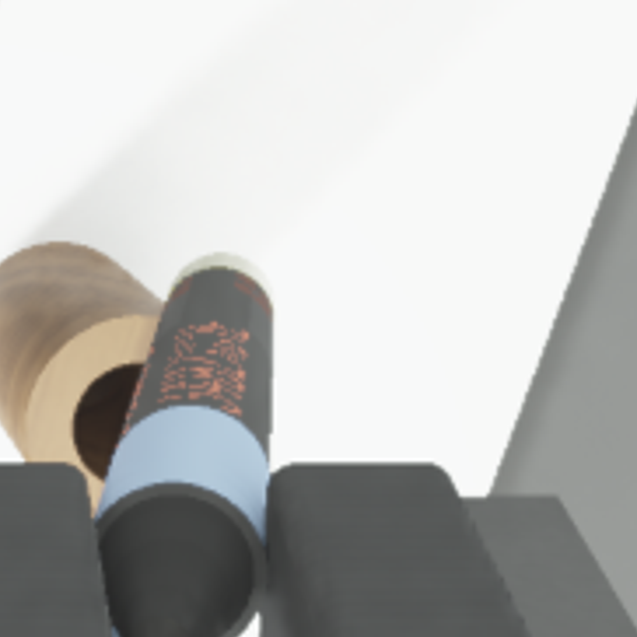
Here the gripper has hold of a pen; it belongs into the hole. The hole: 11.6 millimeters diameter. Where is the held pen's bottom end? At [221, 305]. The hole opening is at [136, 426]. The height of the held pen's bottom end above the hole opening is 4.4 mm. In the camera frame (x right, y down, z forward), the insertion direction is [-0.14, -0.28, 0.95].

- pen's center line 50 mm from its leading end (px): [203, 406]
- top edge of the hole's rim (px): [137, 362]
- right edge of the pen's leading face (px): [264, 305]
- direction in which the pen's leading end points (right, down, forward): [0.12, -0.23, 0.96]
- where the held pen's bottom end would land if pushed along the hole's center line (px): [209, 296]
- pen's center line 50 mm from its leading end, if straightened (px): [395, 440]
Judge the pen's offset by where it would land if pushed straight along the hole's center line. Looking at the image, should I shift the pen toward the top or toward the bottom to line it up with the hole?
Shift it toward the bottom of the image.
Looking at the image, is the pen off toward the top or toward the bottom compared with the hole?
It's off toward the top of the image.
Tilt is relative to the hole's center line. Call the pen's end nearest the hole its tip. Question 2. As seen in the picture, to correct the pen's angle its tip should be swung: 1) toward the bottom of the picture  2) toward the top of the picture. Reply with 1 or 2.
2
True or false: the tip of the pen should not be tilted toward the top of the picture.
False
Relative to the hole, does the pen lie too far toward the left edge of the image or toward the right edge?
It lies too far toward the right edge.
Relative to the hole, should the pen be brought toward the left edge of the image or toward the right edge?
It should be brought toward the left edge.
